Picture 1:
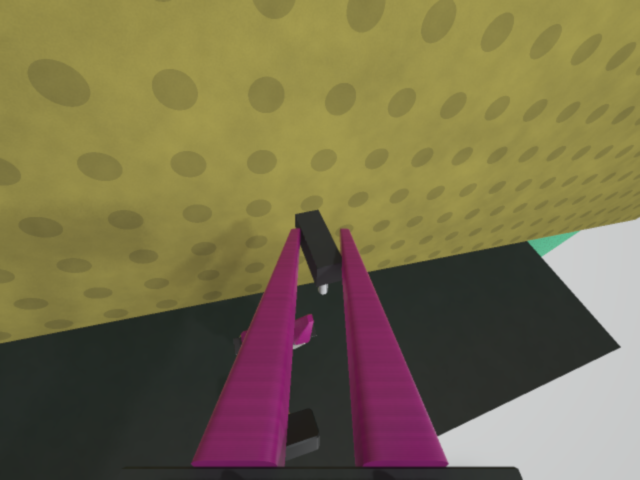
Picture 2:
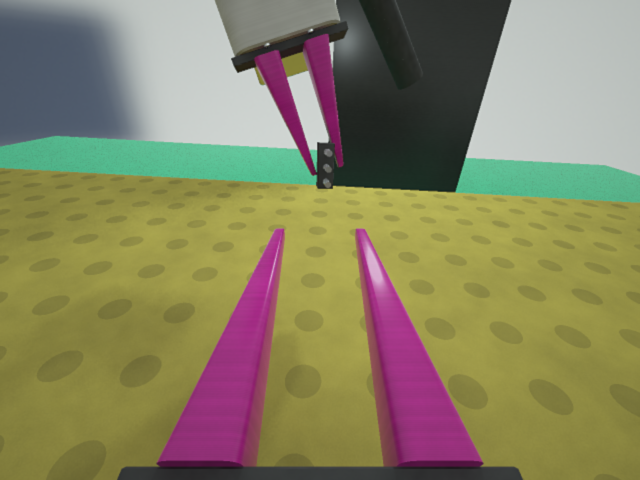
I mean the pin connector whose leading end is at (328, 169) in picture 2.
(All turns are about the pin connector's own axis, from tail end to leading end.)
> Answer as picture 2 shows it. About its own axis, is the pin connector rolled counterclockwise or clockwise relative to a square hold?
clockwise
